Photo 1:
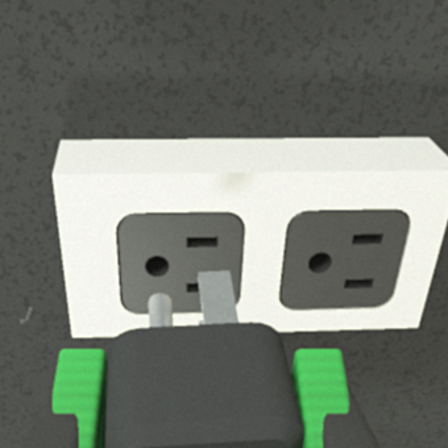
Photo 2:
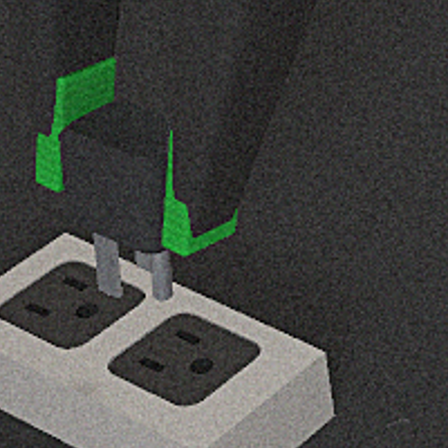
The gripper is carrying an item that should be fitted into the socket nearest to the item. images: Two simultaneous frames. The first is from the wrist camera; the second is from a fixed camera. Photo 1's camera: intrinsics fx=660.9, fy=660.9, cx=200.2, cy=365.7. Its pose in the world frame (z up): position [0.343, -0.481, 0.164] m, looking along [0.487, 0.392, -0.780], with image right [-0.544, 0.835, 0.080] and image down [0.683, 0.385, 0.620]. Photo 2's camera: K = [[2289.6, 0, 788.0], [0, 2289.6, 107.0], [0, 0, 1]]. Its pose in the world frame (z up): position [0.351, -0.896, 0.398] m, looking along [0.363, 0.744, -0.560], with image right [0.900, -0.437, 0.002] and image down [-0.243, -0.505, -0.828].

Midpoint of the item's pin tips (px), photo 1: (188, 299)
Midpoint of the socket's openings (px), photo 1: (181, 265)
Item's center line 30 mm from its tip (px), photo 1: (199, 408)
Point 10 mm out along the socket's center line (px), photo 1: (183, 287)
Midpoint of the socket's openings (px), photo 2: (184, 357)
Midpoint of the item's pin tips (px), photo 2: (145, 288)
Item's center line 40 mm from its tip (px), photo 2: (132, 146)
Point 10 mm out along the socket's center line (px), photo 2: (178, 327)
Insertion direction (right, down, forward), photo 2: [0.00, 0.83, 0.56]
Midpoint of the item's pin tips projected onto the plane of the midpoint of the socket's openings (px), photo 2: (162, 375)
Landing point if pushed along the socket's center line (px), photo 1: (180, 237)

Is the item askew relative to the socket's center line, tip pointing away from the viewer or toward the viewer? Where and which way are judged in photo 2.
Toward

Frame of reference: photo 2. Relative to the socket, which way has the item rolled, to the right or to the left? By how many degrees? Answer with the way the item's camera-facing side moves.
Right, 2 deg

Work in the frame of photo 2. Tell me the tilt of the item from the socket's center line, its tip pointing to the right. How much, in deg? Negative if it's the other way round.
-5

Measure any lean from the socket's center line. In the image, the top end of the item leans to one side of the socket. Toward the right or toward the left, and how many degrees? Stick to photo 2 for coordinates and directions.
Toward the right, 5°

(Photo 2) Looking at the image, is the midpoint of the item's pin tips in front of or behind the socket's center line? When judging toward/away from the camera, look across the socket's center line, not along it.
In front

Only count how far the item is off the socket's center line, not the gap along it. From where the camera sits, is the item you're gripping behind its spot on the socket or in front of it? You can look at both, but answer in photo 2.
In front
